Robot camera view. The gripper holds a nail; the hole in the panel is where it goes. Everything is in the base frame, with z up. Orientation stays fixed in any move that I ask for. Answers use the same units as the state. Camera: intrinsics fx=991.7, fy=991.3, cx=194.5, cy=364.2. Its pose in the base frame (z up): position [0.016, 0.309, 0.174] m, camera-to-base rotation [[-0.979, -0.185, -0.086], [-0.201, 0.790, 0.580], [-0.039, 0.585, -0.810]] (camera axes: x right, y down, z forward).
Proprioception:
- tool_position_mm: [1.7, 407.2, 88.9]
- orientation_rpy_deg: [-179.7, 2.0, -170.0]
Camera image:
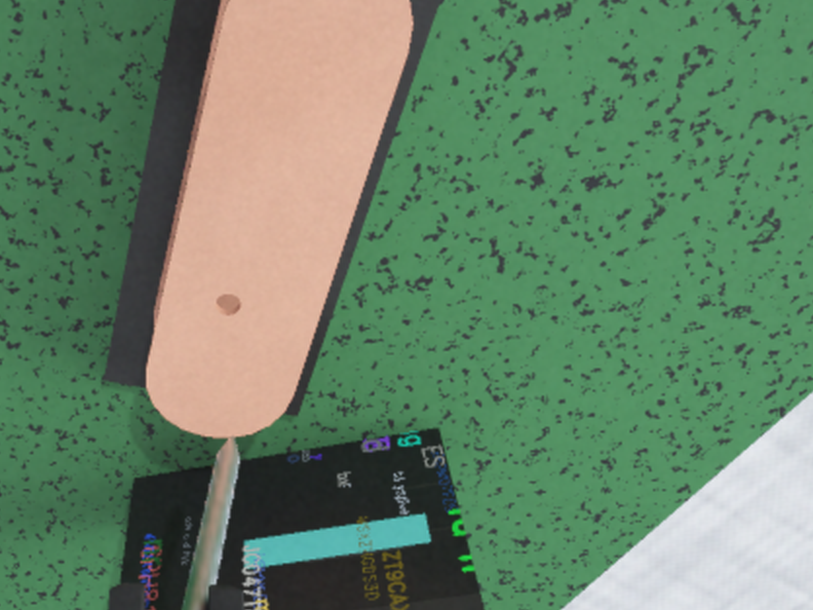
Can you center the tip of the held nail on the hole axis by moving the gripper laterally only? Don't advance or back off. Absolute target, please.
[4.0, 402.1, 88.9]
